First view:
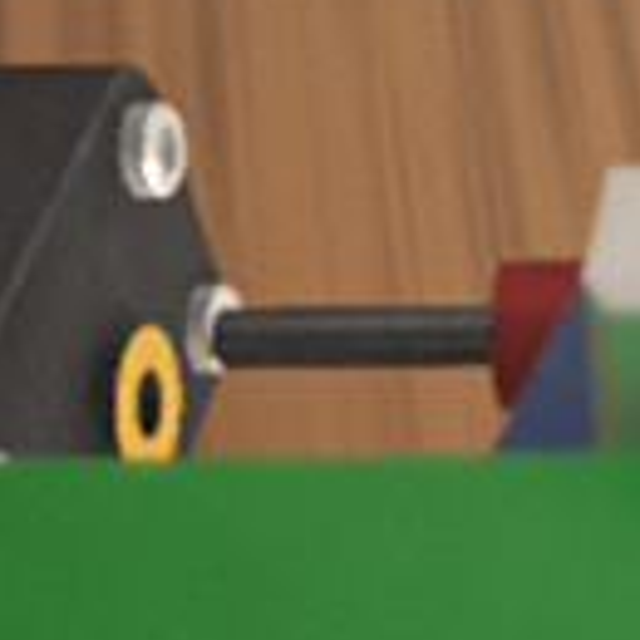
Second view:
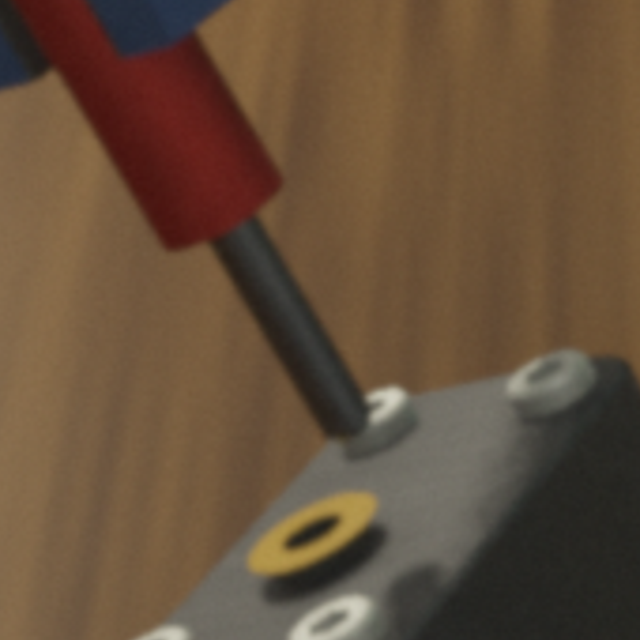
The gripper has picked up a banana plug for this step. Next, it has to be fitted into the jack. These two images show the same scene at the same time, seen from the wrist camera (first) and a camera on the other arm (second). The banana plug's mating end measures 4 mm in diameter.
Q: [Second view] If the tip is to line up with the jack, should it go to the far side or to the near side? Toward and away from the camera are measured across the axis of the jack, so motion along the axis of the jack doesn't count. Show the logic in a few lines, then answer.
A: The second view: tip at [353, 430], jack at [312, 533]
The first view: tip at [215, 338], jack at [148, 403]
Let g be the gap along the axis, d the offset away from the second view's camera, and s the offset to the right in the second view
s ≈ 6.0 mm
In the second view it looks 4.8 mm out along the axis: 0.94 g + 0.34 d = 4.8
In the first view it looks -4.0 mm across the axis (down is positive): 1.0 d - 0.02 s = -4.0
Solving: g = 6.5 mm, d = -3.9 mm
Final answer: far side

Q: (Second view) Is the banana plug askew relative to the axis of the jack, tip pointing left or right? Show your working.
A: Tip at [353, 430]
20 mm back along its center line: [208, 188]
If it were straight, that would be at [217, 182]
The difference has a component of 10.8 px left
At about 14.76 px/mm, that's 10.8 / 14.76 = 0.7 mm
Its back end leans asin(0.7 / 20) = 2° that way, so its tip points right
Final answer: right
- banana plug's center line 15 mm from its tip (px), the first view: [456, 336]
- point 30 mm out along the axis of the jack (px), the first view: [605, 402]
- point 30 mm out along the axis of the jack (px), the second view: [110, 169]
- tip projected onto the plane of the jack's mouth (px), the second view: [396, 509]
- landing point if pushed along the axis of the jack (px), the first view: [113, 339]

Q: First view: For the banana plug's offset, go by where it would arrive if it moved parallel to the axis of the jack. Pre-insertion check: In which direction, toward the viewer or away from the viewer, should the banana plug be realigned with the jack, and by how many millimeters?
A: Away from the viewer, 5.8 mm

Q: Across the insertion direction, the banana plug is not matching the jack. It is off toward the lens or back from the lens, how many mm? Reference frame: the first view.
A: Toward the lens, 5.8 mm.
